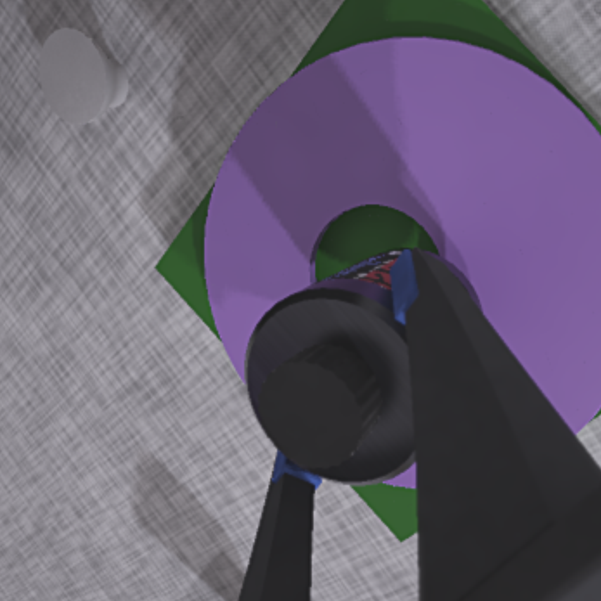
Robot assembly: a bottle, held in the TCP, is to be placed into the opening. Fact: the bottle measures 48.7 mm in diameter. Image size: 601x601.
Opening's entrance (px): (373, 277)
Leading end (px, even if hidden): (409, 321)
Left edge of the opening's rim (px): (309, 272)
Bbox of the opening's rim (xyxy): [309, 205, 443, 345]
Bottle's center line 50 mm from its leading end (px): (352, 375)
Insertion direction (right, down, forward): [0.37, -0.29, 0.88]
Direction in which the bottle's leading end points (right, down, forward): [0.37, -0.29, 0.88]
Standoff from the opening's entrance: 13.1 mm
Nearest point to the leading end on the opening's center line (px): (360, 285)
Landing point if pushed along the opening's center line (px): (420, 311)
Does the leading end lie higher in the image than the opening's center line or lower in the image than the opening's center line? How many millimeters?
Lower, 10.6 mm
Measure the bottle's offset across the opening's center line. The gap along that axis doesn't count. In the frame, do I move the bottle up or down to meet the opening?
up
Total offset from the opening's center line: 20.4 mm
